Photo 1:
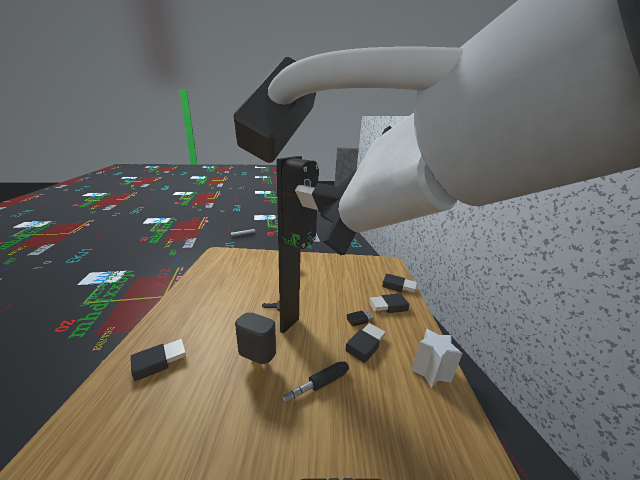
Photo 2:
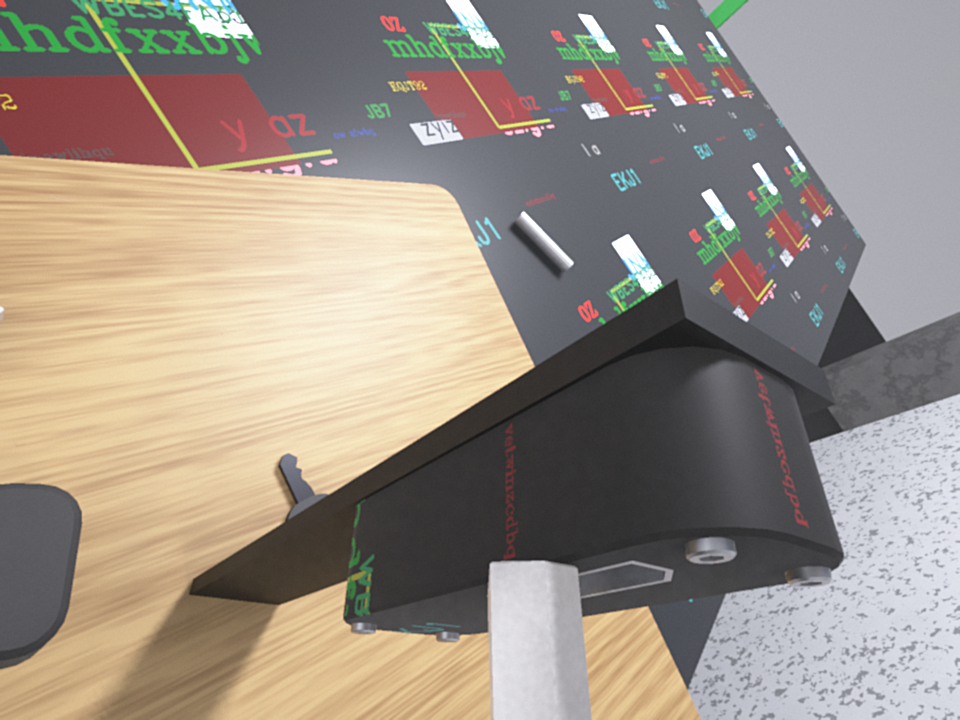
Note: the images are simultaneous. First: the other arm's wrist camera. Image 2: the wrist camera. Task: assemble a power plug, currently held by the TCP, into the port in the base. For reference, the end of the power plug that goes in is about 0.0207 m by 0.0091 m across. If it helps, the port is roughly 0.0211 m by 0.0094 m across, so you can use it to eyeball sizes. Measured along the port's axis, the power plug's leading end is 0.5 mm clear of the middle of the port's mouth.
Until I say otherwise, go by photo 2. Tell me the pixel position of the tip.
(528, 578)

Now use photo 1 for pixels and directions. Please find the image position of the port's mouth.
(307, 191)

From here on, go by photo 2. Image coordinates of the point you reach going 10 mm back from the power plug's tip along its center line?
(533, 678)

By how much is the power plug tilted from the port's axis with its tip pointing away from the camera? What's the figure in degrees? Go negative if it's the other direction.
-2

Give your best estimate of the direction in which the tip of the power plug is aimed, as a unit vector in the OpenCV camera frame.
[-0.02, -0.87, 0.50]

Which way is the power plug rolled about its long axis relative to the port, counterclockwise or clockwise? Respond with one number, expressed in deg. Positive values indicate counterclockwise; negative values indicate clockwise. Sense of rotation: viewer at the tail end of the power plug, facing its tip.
37

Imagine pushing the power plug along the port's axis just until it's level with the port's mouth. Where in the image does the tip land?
(528, 573)

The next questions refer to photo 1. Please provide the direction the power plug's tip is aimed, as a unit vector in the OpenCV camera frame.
[-0.85, -0.26, 0.46]

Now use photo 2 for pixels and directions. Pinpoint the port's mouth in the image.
(590, 584)

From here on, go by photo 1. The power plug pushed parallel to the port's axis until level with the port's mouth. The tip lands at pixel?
(300, 194)

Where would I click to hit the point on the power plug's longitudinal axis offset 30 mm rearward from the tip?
(332, 201)

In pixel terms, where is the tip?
(301, 194)

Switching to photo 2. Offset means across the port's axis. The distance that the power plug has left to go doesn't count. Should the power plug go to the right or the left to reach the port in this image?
The right

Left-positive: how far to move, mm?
-7.3 mm

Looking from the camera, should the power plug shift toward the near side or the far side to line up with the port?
Far side

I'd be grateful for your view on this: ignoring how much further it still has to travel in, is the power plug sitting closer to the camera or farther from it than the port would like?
closer

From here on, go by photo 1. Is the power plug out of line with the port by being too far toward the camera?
Yes
